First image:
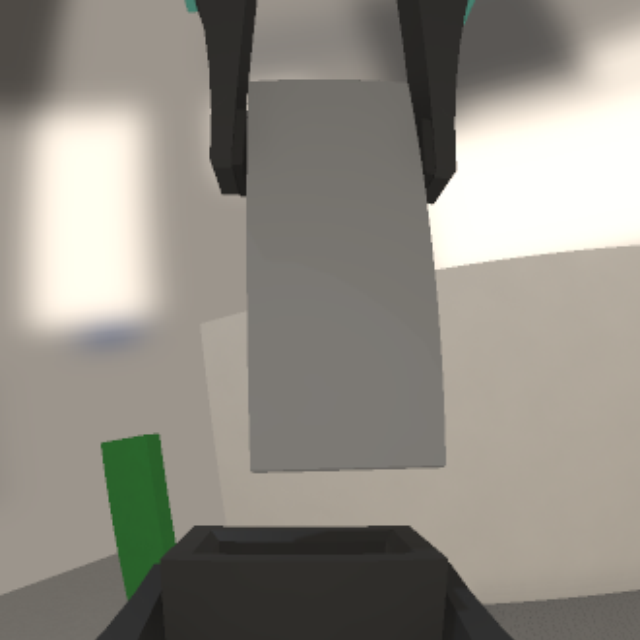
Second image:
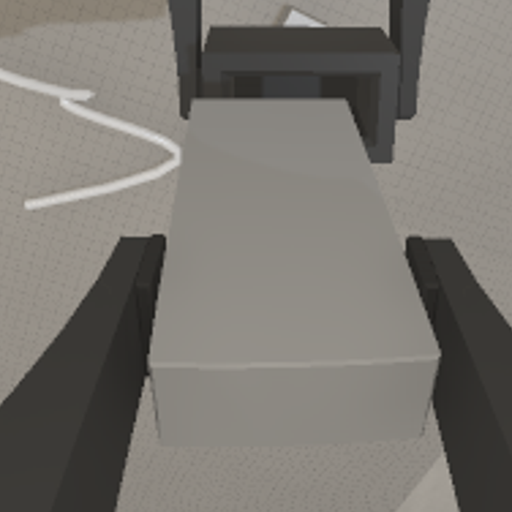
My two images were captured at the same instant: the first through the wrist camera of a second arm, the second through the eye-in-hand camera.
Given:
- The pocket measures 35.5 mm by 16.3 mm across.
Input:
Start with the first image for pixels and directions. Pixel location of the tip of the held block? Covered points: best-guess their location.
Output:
(345, 468)
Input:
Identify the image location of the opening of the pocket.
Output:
(303, 541)
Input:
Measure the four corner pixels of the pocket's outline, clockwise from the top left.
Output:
(218, 532), (385, 531), (402, 550), (205, 550)
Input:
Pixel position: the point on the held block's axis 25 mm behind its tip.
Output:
(341, 339)
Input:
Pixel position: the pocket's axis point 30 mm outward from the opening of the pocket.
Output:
(303, 385)
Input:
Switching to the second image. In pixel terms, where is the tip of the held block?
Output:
(268, 130)
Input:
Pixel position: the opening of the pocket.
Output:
(300, 110)
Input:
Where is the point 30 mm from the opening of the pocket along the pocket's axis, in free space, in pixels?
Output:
(308, 159)
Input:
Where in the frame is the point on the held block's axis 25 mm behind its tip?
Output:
(273, 182)
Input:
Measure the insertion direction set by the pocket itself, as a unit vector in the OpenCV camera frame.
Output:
[-0.03, -0.32, 0.95]
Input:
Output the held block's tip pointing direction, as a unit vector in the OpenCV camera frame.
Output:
[-0.05, -0.36, 0.93]
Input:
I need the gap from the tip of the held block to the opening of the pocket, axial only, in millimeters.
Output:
14.2
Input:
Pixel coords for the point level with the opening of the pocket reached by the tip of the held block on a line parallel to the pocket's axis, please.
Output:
(268, 109)
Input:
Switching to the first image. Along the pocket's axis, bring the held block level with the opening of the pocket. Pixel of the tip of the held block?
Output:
(344, 541)
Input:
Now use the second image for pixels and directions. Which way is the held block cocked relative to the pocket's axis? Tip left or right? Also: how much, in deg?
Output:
1° left
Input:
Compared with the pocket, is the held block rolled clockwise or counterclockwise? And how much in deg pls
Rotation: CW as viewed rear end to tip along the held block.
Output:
1° clockwise
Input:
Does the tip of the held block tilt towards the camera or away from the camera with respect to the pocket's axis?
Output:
towards
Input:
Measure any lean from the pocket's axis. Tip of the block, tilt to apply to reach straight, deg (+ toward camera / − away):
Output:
-2°
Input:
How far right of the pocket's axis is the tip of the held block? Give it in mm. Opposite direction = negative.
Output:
-8.0
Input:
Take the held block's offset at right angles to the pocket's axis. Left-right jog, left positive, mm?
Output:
-8.0 mm
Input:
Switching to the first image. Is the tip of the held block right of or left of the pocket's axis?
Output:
right
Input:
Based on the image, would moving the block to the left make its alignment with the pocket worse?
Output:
No
